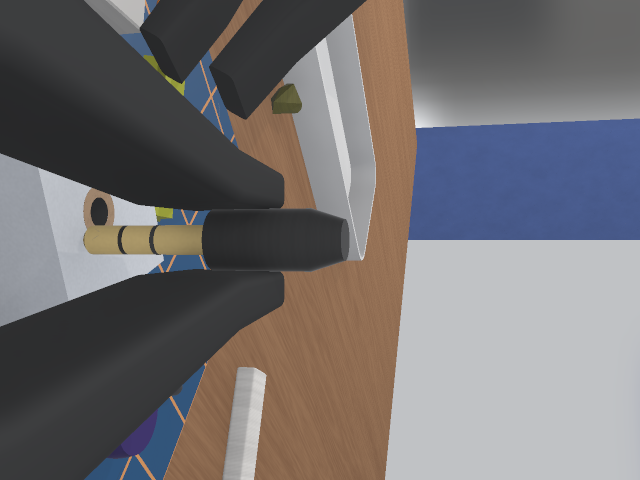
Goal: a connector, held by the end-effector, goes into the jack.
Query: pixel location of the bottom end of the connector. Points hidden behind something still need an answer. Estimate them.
x=89, y=239
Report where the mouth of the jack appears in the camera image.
x=99, y=212
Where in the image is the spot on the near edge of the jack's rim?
x=90, y=212
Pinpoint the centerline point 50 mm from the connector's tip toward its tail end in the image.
x=306, y=239
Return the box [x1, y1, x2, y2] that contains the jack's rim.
[90, 197, 107, 227]
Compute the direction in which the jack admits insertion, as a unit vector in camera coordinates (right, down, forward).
[-0.97, 0.00, 0.25]
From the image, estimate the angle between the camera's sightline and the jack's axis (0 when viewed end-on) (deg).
57°
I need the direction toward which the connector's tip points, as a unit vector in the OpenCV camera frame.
[-0.97, 0.00, 0.25]
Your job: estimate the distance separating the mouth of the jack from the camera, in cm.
15.8 cm
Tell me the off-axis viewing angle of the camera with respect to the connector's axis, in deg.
56°
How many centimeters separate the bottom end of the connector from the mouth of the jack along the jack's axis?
0.14 cm
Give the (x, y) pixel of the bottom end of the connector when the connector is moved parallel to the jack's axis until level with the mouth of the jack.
x=83, y=239
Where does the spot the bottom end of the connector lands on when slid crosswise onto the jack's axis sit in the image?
x=104, y=212
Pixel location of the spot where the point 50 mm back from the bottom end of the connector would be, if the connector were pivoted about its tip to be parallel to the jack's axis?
x=306, y=239
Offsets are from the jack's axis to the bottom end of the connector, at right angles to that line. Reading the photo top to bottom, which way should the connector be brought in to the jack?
Toward the top
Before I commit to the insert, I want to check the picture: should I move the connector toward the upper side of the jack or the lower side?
Move it toward the upper side in the picture.
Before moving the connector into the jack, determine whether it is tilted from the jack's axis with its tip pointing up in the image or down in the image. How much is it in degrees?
0°
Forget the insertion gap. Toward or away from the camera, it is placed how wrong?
Too much toward the camera
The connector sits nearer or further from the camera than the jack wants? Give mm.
Nearer, 6.3 mm.
